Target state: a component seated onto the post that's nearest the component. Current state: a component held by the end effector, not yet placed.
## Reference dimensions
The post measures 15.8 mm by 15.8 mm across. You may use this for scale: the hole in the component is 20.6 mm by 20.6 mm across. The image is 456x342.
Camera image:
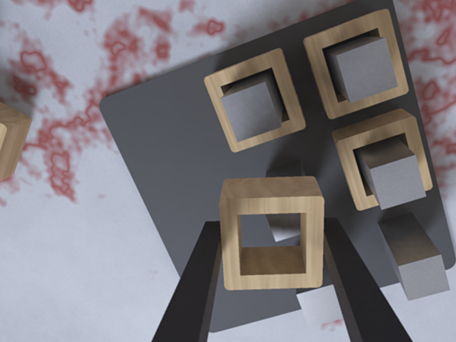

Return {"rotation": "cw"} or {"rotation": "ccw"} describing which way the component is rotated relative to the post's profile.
{"rotation": "cw"}
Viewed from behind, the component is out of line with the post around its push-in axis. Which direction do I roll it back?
Counterclockwise
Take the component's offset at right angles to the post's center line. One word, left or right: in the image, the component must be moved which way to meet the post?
right
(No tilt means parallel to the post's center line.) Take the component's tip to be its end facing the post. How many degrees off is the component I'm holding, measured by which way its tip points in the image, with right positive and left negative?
-4°
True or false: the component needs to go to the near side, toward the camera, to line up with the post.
False
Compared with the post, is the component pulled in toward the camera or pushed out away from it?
Pulled in
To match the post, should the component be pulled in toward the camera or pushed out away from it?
Pushed out
